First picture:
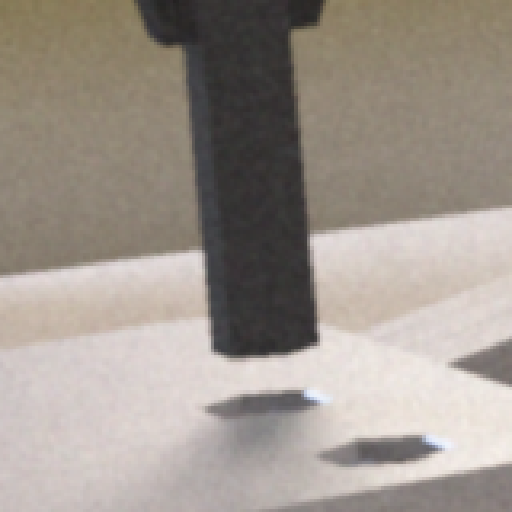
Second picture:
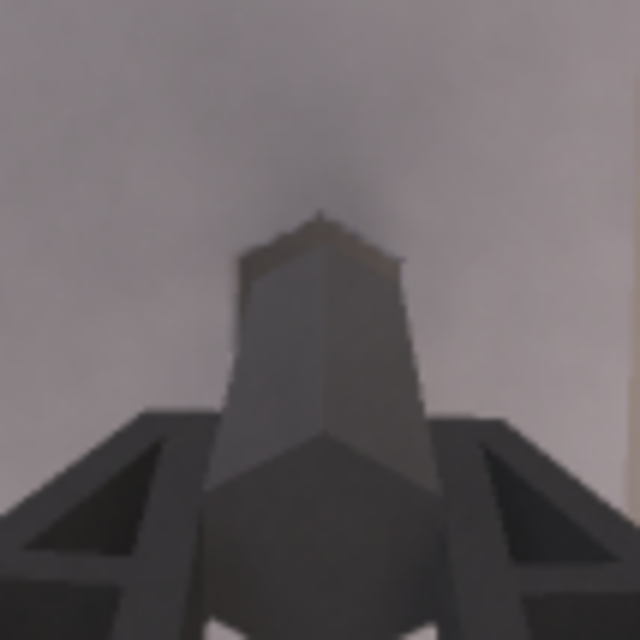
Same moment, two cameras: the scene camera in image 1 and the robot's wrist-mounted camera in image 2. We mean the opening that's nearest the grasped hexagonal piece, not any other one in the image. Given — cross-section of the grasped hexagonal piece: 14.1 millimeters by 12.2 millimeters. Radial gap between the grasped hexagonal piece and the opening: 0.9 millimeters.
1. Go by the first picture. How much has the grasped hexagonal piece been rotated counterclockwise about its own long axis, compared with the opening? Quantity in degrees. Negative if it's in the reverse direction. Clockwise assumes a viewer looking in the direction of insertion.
0
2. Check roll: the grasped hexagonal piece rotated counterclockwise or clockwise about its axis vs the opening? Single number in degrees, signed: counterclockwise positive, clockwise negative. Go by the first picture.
0
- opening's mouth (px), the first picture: (266, 404)
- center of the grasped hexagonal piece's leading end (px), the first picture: (266, 348)
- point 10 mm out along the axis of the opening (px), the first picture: (259, 327)
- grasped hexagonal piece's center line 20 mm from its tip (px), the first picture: (251, 195)
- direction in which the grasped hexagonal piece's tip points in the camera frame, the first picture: [0.09, 0.99, 0.06]
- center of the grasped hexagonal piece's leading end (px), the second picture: (326, 325)
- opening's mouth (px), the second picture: (318, 308)
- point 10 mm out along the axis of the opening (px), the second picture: (317, 333)
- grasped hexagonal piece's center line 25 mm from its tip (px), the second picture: (324, 402)
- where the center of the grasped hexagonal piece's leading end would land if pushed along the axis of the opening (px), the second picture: (326, 307)
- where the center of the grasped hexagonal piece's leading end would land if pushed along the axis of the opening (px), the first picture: (271, 403)
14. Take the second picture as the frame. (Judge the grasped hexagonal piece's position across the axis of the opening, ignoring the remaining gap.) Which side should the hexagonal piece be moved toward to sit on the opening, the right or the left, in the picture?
left
